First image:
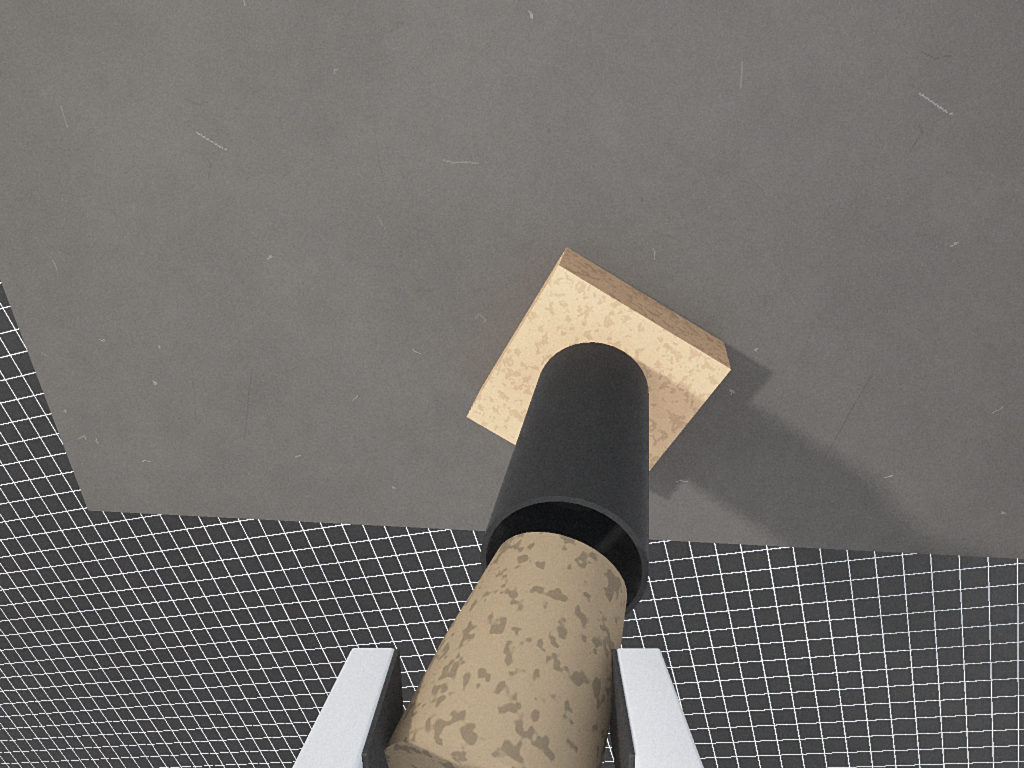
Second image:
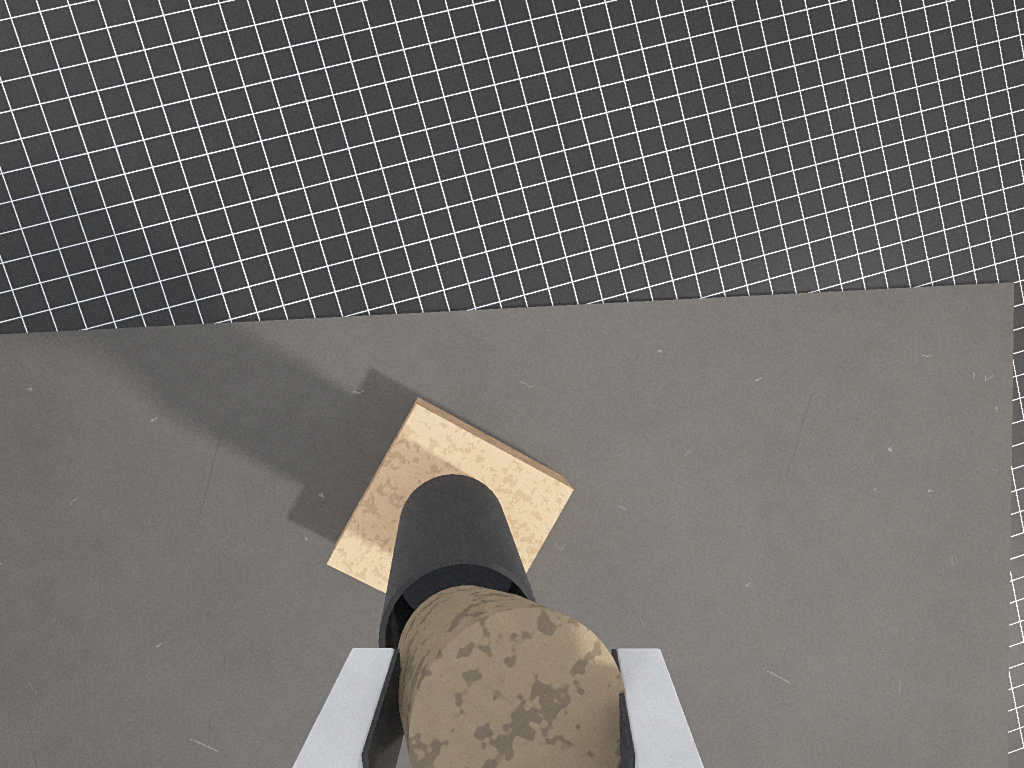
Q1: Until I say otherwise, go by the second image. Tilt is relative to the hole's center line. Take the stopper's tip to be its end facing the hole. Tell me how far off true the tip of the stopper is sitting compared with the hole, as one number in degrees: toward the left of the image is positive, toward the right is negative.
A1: 10°

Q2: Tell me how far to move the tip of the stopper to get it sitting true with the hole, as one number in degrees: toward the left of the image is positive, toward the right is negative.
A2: -10°

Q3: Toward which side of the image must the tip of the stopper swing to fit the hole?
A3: Right

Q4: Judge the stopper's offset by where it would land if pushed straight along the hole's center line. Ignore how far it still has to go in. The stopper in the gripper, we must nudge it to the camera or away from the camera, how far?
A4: To the camera, 1.0 mm.

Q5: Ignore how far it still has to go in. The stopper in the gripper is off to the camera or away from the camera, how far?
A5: Away from the camera, 1.0 mm.

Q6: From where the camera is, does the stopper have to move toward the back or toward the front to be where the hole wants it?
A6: front

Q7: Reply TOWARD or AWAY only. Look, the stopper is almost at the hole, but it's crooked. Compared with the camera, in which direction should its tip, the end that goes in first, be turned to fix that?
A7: TOWARD

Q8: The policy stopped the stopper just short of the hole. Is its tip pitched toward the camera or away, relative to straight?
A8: Its tip is pitched away from the camera.
